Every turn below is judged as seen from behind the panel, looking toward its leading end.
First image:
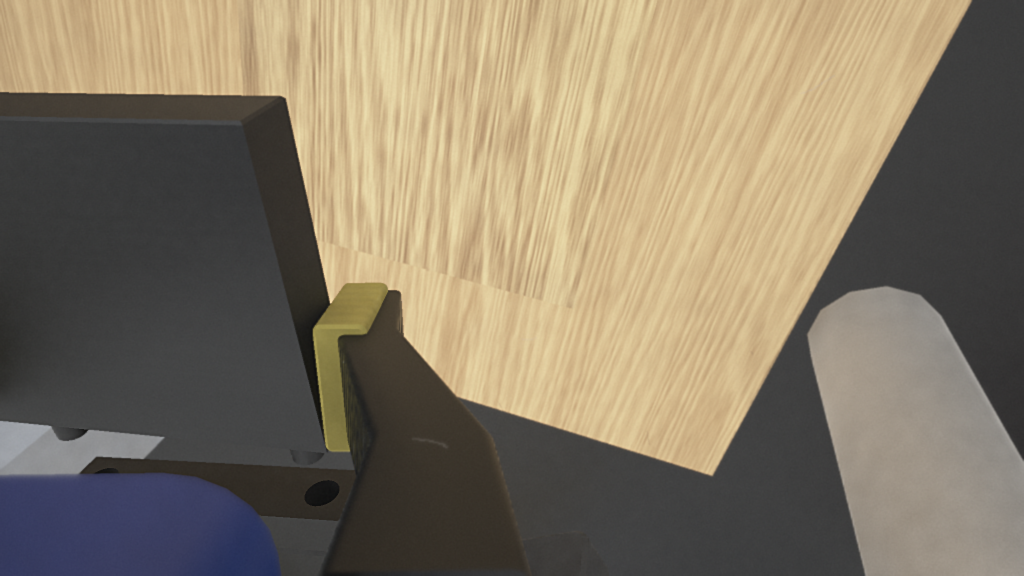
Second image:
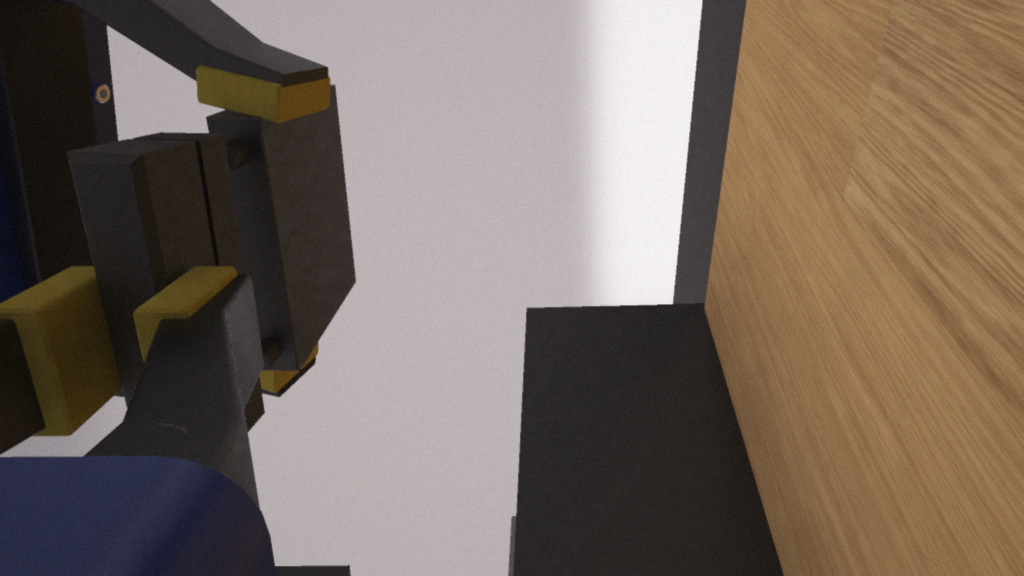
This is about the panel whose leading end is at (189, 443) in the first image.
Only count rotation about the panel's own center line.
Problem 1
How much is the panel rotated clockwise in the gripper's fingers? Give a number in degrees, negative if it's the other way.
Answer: +10

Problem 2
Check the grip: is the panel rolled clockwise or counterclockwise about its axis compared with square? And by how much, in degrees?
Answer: Clockwise, 10 degrees
